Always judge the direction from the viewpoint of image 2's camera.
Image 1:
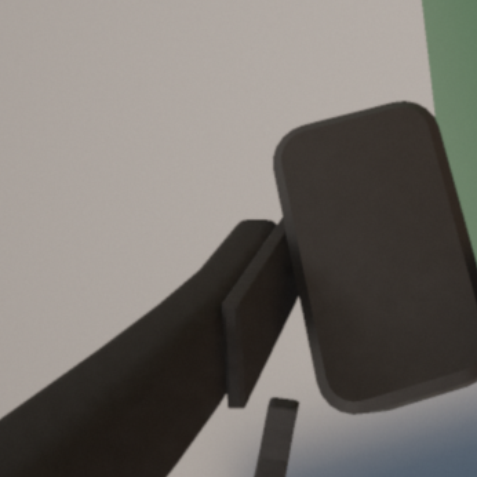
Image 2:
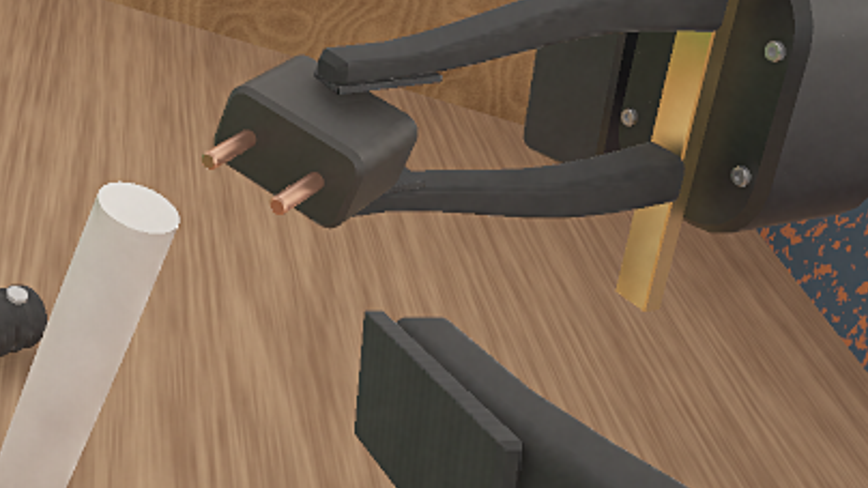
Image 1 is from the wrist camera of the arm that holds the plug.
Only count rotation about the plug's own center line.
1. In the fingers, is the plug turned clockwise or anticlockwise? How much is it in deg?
clockwise, 16 deg
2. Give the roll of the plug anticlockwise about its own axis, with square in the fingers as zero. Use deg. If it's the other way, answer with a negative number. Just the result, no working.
-16
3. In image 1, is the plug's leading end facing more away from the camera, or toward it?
away
